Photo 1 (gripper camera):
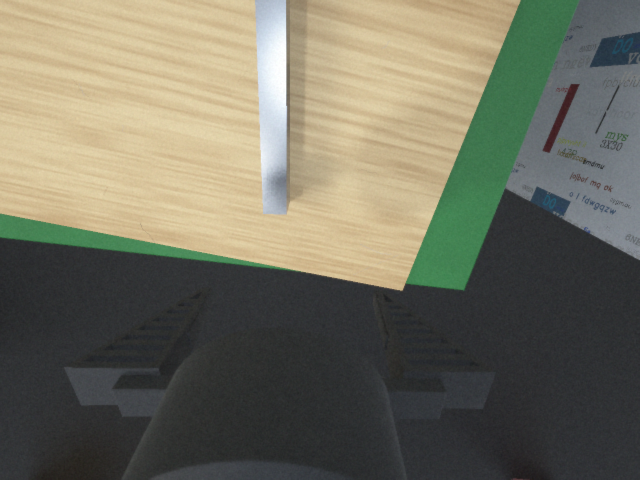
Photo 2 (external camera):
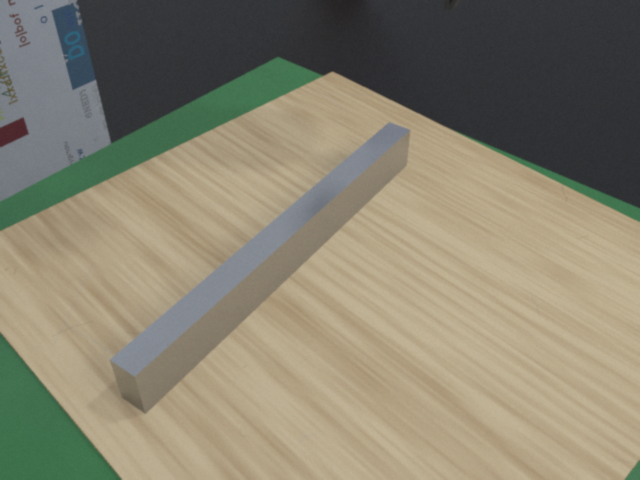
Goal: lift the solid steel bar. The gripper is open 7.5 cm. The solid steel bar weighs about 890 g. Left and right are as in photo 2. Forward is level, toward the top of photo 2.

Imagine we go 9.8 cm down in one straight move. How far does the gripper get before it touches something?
All the way
